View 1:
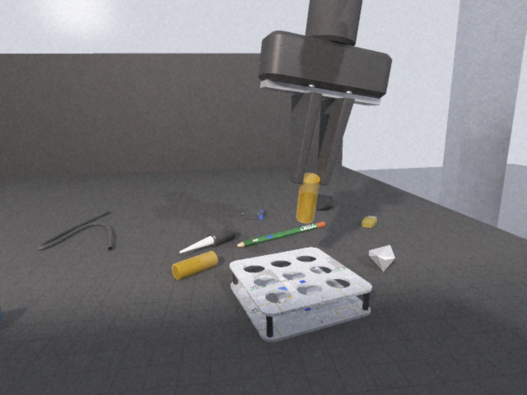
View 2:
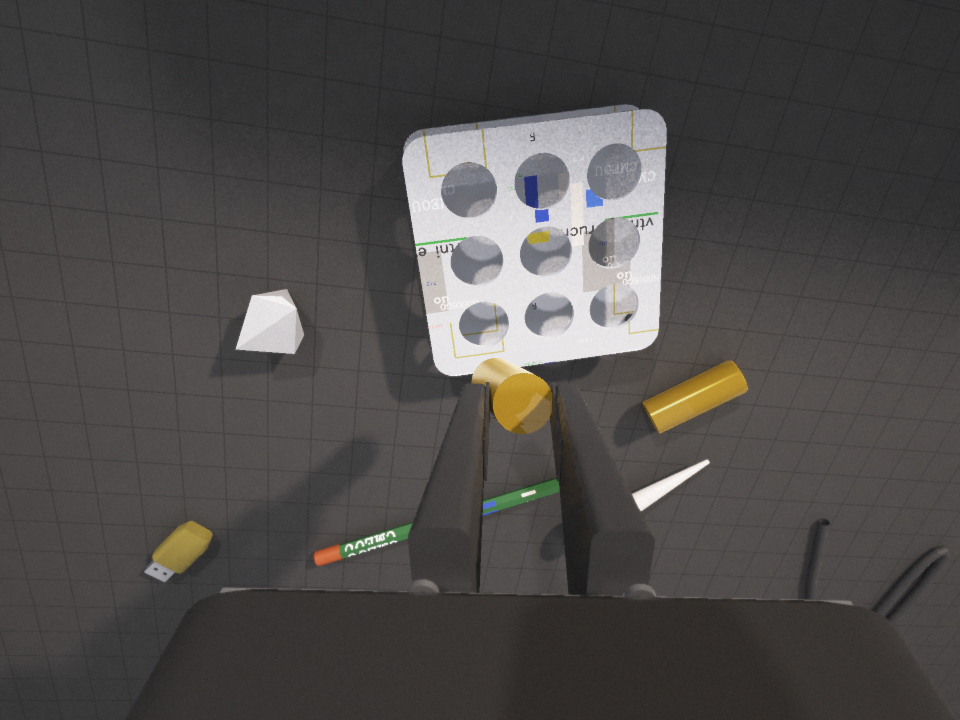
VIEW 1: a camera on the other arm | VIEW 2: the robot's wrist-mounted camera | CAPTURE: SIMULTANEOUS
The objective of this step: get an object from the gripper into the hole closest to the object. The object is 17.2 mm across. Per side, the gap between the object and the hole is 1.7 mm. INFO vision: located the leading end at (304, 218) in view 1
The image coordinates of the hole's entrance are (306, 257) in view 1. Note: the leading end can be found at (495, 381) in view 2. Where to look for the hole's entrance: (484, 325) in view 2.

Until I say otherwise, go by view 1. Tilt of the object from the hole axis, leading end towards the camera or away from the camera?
Away

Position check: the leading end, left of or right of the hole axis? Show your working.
Leading end at (304, 218), hole at (306, 257)
Gap along the axis ≈ 39.0 mm
Pushed straight in, it lands at (304, 255)
Its miss has a component of 1.5 px left
Scale that way ≈ 1.02 px/mm
Offset = 1.5 / 1.02 = 1.5 mm
=> Left

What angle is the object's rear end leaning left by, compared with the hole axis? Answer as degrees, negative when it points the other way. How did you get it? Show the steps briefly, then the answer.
Leading end at (304, 218)
30 mm back along its center line: (308, 193)
If it were straight, that would be at (305, 188)
The difference has a component of 3.2 px right
At about 1.08 px/mm, that's 3.2 / 1.08 = 3.0 mm
Its rear end leans asin(3.0 / 30) = 6° that way, so its leading end points left
=> -6

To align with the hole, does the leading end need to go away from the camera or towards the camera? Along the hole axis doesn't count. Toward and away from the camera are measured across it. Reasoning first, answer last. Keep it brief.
View 1: leading end at (304, 218), hole at (306, 257)
View 2: leading end at (495, 381), hole at (484, 325)
Let g be the gap along the axis, d the offset away from view 1's camera, and s the offset to the right in view 1
s ≈ -1.5 mm
In view 1 it looks 37.3 mm out along the axis: 0.91 g + 0.4 d = 37.3
In view 2 it looks -1.3 mm across the axis (right is positive): -0.59 d - 0.8 s = -1.3
Solving: g = 39.1 mm, d = 4.2 mm
=> Towards
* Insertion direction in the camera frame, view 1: [0.02, 0.97, 0.24]
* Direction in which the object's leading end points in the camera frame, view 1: [-0.03, 0.81, 0.58]
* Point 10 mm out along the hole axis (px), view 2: (486, 335)
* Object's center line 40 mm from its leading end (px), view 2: (518, 399)
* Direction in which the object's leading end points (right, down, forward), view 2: [-0.14, -0.09, 0.99]
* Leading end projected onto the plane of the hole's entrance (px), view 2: (483, 334)

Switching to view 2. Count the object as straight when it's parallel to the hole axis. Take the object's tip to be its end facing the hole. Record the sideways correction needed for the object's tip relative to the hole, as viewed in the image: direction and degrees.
Right, 8°

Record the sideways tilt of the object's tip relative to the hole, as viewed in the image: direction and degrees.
Left, 8°
